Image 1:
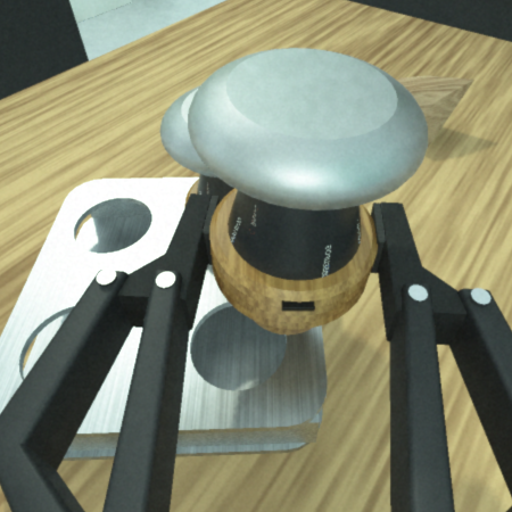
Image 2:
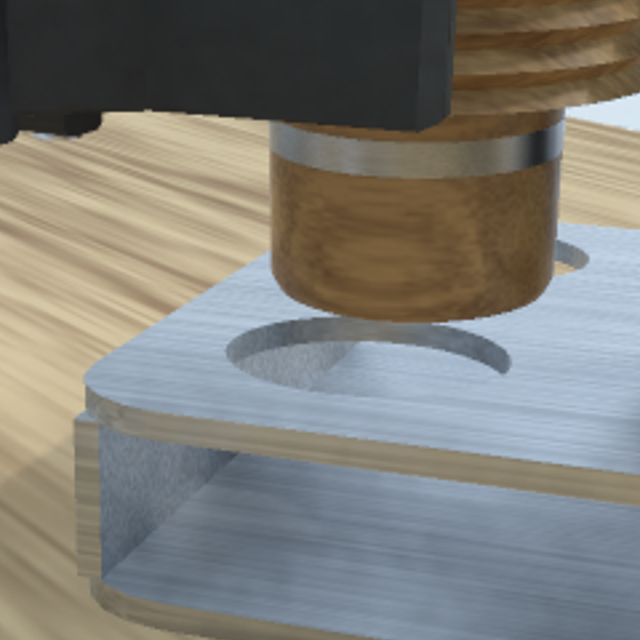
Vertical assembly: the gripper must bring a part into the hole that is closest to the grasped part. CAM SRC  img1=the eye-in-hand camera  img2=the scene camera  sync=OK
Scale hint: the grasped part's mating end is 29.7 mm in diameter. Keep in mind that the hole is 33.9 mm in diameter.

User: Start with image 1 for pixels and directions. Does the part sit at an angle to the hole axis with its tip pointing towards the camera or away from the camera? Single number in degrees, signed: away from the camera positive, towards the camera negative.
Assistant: 1
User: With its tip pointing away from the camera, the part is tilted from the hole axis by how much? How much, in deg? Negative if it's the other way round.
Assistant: 1
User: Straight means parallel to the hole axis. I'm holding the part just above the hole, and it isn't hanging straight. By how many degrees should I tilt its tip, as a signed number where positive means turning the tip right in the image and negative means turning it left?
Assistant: 3°
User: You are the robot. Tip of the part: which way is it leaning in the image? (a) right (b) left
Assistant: b
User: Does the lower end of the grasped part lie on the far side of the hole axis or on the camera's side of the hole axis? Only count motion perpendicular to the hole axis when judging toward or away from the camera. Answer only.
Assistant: far side
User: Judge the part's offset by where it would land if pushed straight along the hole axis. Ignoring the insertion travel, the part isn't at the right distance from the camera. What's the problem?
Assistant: It's too far from the camera.
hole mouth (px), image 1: (238, 341)
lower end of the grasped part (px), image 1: (285, 297)
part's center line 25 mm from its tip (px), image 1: (291, 252)
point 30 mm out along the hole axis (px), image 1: (232, 293)
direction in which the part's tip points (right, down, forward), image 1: [-0.06, 0.72, 0.69]
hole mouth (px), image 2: (368, 353)
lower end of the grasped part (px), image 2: (411, 280)
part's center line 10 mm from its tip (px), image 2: (414, 186)
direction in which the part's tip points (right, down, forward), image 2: [0.00, 0.90, 0.44]
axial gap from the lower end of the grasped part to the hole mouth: 13.6 mm
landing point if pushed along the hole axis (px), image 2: (404, 403)
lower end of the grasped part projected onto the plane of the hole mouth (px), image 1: (285, 317)
